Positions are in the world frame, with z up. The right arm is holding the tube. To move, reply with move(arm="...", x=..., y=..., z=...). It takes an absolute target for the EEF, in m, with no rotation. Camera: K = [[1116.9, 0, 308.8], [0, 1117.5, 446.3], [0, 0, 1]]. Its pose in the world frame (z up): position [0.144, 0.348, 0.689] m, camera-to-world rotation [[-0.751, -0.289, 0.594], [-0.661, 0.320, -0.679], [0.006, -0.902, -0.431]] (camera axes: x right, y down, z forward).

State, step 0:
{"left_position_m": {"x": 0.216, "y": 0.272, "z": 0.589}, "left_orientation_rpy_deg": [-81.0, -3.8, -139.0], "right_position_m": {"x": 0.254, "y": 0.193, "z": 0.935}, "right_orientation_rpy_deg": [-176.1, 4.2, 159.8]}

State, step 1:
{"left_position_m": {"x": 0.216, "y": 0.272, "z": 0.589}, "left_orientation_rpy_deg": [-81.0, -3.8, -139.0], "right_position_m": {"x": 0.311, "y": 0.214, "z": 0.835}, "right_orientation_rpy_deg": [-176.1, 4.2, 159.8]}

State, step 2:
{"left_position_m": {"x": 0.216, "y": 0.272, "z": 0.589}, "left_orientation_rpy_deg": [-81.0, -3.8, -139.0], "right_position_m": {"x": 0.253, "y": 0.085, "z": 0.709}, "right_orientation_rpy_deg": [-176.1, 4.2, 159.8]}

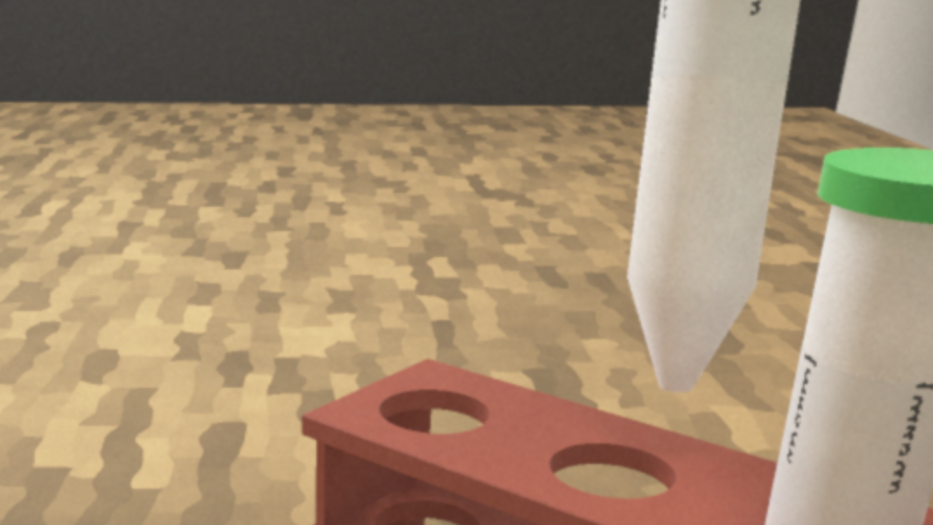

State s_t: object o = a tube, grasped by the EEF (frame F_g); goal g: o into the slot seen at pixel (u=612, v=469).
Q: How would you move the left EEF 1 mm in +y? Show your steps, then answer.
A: Now at {"x": 0.216, "y": 0.272, "z": 0.589}
Move by {"x": 0.000, "y": 0.001, "z": 0.000}
x: 0.216 + 0.000 = 0.216
y: 0.272 + 0.001 = 0.273
z: 0.589 + 0.000 = 0.589
Final answer: move(arm="left", x=0.216, y=0.273, z=0.589)
